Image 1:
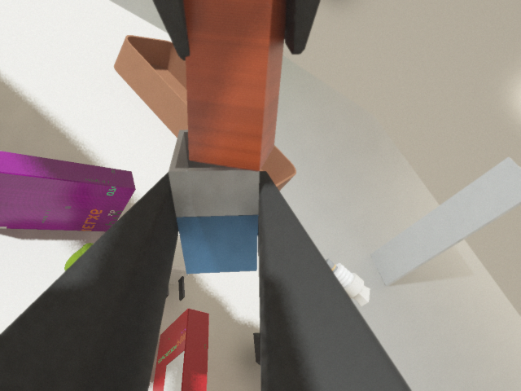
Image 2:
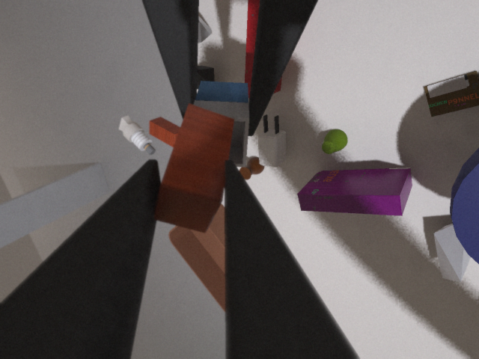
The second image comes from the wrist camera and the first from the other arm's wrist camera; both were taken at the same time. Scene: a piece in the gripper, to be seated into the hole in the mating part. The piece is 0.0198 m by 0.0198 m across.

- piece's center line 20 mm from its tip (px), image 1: (237, 84)
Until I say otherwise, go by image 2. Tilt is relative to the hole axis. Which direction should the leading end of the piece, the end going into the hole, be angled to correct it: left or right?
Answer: left
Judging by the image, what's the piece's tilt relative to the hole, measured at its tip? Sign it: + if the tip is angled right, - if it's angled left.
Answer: 2°
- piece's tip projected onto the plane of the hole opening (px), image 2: (206, 125)
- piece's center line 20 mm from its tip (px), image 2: (198, 158)
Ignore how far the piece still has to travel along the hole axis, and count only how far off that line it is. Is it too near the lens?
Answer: Yes
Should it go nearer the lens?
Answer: No
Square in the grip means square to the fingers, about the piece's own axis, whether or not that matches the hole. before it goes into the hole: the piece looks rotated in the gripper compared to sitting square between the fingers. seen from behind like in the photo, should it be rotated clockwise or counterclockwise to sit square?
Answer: counterclockwise
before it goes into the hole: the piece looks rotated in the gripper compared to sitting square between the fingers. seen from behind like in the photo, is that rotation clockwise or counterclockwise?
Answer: clockwise
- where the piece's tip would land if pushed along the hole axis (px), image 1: (234, 161)
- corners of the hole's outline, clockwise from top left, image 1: (183, 131), (249, 131), (253, 166), (174, 168)
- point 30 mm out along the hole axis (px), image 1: (208, 47)
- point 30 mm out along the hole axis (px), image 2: (214, 181)
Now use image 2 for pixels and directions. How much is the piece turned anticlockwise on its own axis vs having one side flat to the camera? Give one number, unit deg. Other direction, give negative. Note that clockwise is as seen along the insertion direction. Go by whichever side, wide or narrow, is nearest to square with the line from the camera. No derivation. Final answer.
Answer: -4
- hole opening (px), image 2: (219, 142)
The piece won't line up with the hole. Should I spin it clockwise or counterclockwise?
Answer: Spin it 18° counterclockwise.
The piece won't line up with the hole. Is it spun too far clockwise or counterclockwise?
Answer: It's spun 18° too far clockwise.
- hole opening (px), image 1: (215, 148)
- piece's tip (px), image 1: (234, 154)
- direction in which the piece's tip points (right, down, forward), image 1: [-0.07, 0.88, 0.47]
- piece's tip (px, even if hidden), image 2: (205, 128)
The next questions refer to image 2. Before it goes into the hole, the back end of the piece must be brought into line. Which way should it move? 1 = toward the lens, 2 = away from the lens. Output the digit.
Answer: 1
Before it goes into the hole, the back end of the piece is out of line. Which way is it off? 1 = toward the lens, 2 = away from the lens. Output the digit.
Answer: 2
